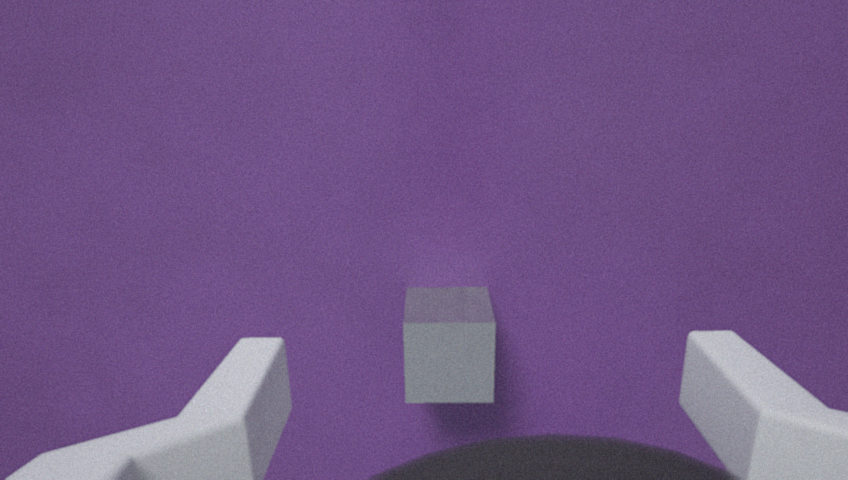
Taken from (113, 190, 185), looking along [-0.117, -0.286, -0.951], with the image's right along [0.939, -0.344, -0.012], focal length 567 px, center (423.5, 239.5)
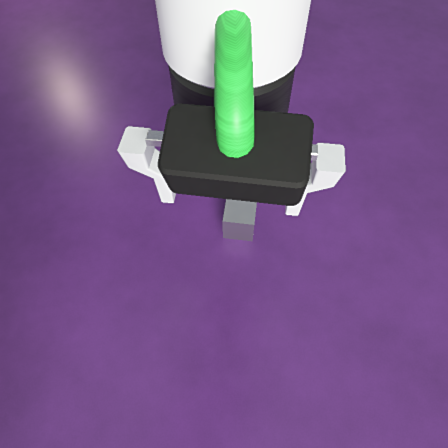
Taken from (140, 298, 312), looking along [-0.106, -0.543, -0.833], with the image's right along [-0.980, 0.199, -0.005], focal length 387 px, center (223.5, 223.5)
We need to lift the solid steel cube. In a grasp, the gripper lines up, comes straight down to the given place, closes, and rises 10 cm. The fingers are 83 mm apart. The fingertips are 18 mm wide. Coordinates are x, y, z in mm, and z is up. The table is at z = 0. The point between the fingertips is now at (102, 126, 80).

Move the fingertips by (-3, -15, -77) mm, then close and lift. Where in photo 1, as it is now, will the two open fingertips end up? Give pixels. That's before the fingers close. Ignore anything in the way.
(351, 296) and (590, 292)

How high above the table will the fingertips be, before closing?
3 mm

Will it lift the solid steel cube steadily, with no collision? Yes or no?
Yes
